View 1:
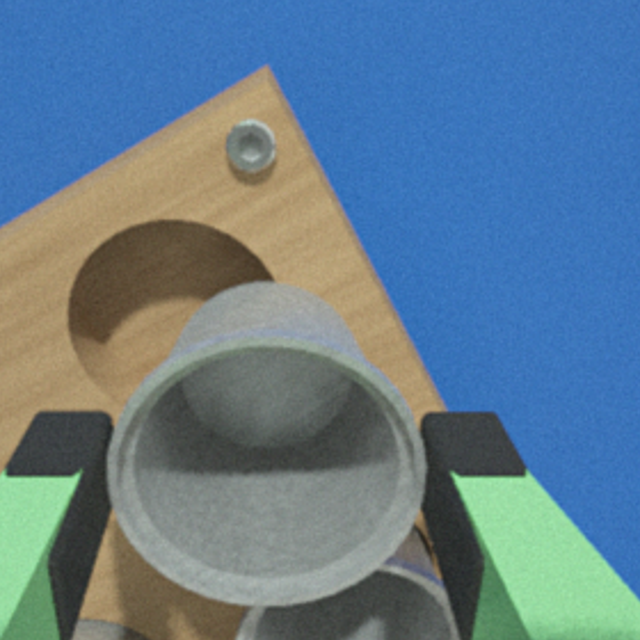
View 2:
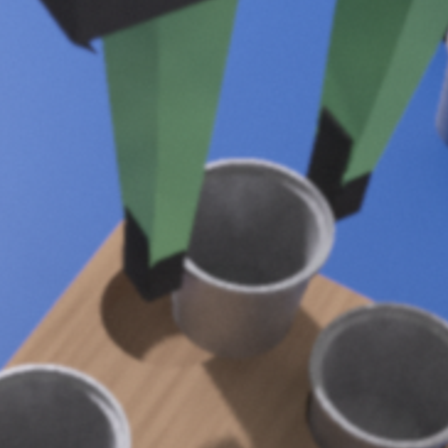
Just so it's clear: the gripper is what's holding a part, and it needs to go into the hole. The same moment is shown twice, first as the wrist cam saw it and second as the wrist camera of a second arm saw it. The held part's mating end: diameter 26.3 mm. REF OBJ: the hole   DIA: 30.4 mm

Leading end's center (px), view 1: x=266, y=370
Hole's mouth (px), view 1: x=177, y=327
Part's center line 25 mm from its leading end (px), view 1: x=266, y=464
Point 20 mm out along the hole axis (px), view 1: x=158, y=394
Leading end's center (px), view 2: x=233, y=308
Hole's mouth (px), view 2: x=169, y=309
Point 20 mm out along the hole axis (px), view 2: x=175, y=253
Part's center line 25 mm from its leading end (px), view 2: x=246, y=235
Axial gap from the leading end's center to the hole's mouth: 0.4 mm
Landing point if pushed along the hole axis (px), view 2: x=232, y=309
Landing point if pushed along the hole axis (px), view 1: x=266, y=369

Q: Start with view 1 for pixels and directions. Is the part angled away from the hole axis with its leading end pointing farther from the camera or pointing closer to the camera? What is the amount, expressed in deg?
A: Farther, 1.0°

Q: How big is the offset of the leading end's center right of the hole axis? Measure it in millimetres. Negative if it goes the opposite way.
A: 13.2

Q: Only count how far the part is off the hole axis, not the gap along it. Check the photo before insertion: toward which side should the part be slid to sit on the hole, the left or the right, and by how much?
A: The left, 13.2 mm

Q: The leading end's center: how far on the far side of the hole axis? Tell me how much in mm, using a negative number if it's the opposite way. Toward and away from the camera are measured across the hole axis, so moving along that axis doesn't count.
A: 4.6

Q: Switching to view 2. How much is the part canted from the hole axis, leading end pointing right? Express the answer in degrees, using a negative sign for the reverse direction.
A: 0.5

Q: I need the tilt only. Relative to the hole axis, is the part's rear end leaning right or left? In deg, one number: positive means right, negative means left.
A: -0.5
